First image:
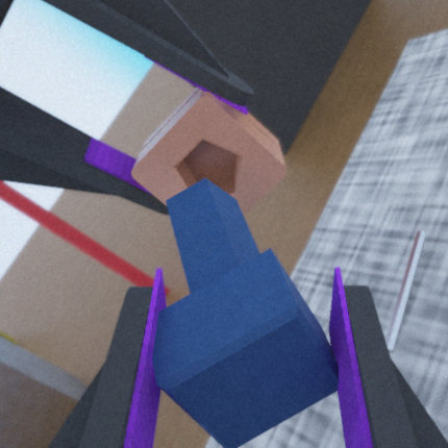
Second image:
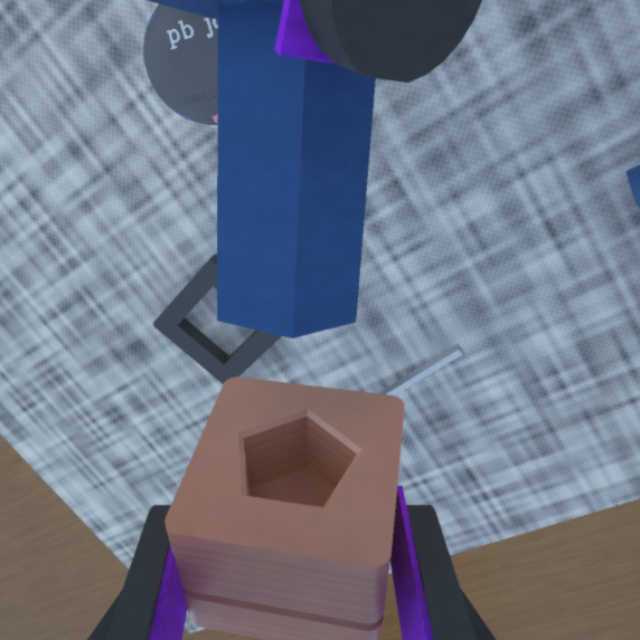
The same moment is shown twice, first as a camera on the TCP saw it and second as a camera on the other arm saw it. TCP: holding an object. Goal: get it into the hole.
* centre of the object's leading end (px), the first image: (200, 209)
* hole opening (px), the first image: (209, 172)
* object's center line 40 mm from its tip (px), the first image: (253, 365)
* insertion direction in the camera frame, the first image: [-0.04, -0.28, 0.96]
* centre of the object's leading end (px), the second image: (285, 314)
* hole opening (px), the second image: (295, 457)
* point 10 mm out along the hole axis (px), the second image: (293, 406)
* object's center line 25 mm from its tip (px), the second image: (295, 73)
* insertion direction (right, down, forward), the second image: [0.02, 0.79, 0.62]
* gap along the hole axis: 26.0 mm
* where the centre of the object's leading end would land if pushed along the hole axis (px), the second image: (292, 466)
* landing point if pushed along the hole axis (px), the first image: (204, 167)
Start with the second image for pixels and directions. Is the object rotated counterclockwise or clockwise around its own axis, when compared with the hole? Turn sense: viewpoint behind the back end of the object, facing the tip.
clockwise
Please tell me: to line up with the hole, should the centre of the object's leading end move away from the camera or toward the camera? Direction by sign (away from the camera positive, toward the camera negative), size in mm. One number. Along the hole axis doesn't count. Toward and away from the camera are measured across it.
+1.6
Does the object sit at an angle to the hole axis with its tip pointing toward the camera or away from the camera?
toward
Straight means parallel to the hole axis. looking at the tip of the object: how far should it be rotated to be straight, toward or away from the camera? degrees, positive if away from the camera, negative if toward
+19.2°
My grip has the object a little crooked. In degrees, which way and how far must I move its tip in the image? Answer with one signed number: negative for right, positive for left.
-4.6°
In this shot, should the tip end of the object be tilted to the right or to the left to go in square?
It should be tilted to the right.
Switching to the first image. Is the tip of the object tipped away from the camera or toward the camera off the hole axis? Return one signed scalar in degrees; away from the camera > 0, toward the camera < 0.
-12.2
